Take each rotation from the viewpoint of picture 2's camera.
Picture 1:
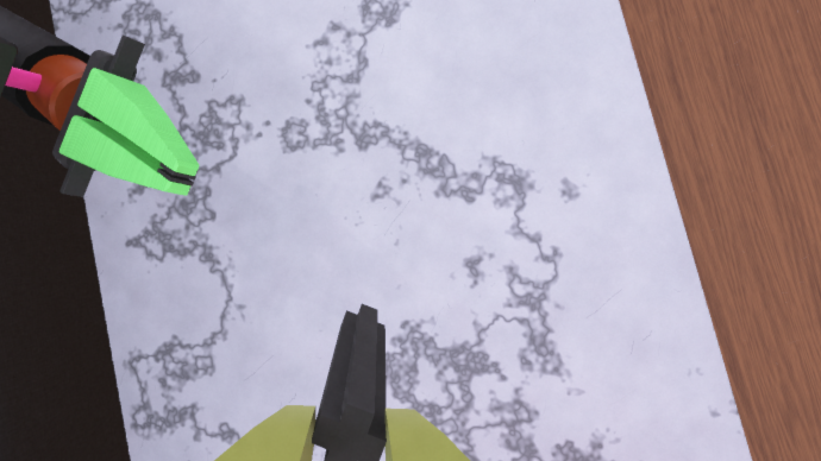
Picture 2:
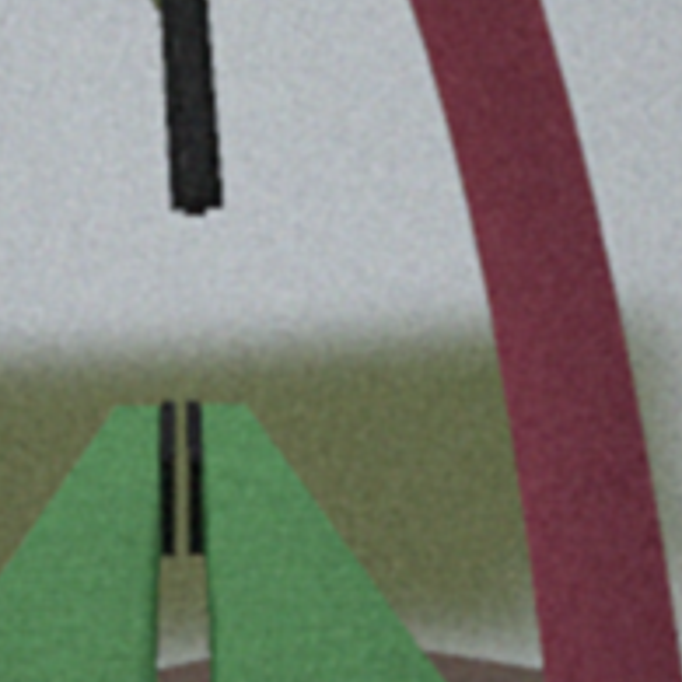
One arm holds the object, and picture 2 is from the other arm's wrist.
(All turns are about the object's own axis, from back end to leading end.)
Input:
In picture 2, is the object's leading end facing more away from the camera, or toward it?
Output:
Toward
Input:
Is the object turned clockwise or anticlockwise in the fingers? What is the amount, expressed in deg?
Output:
18.9 degrees anticlockwise
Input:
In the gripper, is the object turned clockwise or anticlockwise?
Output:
Anticlockwise
